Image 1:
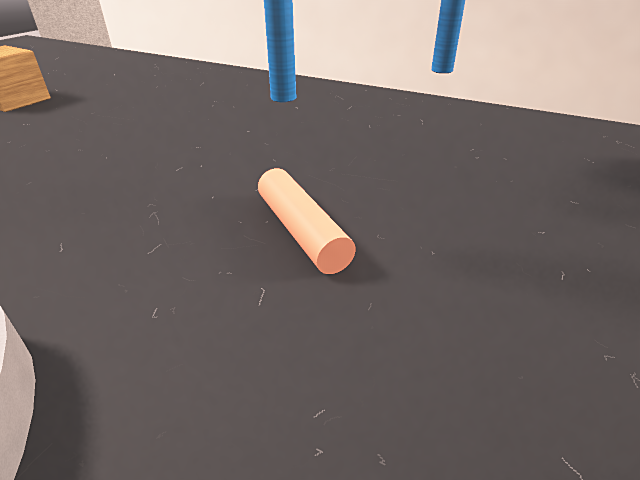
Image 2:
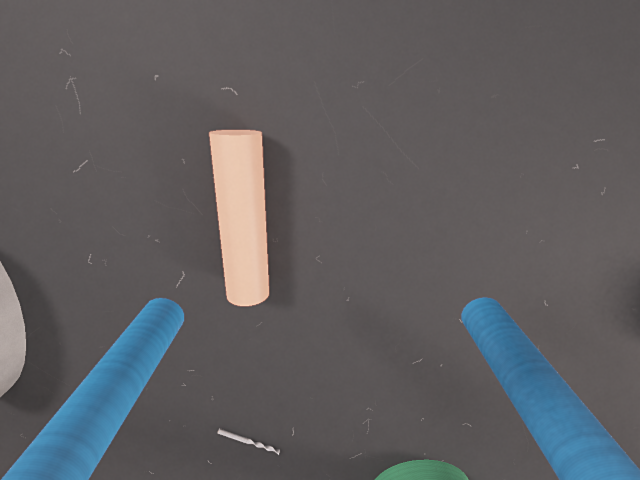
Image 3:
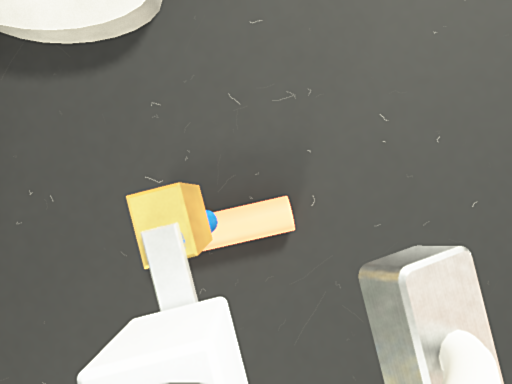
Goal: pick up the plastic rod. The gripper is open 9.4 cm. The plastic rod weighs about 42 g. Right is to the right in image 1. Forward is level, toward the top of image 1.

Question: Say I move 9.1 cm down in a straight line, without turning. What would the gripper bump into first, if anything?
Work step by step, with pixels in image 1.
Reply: Path of the gripper's tip: [369, 83] to [361, 217]
Height above the table: 9.1 cm to 0.0 cm
After 6.7 cm, a finger hits the plastic rod at [298, 205].
Answer: The plastic rod
